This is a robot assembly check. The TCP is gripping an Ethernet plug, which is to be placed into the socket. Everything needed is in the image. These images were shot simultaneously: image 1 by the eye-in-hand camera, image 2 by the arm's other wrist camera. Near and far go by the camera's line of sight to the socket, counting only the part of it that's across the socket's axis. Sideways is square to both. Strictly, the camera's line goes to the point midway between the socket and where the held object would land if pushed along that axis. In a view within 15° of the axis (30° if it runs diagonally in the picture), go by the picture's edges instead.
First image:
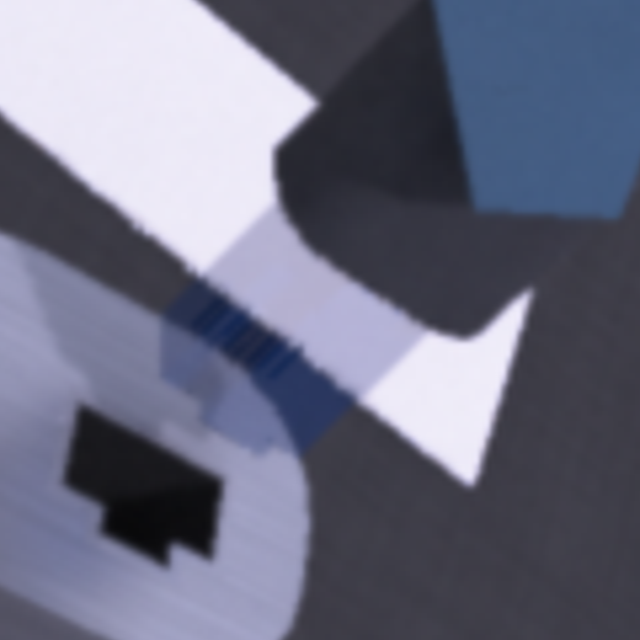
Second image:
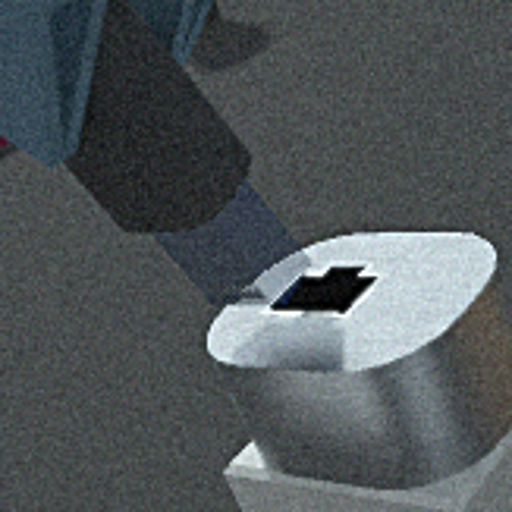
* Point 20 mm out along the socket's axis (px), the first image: [326, 341]
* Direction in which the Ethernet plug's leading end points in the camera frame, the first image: [-0.68, 0.67, 0.31]
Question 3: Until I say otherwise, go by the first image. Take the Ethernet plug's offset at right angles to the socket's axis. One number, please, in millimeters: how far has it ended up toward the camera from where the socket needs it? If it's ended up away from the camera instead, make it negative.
-6.1 mm
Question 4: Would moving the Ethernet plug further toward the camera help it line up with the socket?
Yes
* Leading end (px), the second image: [263, 285]
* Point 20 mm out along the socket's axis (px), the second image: [256, 146]
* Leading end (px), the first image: [225, 388]
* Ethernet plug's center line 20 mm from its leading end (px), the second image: [160, 162]
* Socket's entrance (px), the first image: [145, 482]
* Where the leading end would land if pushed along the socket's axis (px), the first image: [180, 424]
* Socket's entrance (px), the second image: [322, 294]
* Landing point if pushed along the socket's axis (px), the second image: [280, 323]
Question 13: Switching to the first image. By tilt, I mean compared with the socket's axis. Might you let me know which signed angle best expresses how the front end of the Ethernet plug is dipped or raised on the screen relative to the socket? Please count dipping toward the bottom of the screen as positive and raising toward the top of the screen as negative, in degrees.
+5°
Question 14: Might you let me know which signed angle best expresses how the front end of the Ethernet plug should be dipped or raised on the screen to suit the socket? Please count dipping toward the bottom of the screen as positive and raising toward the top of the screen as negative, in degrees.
-5°
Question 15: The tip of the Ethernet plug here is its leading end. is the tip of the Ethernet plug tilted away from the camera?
no
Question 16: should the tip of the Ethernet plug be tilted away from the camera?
yes
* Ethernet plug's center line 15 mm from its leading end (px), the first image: [372, 245]
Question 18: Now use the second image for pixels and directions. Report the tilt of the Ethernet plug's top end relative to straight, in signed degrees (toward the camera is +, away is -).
+7°
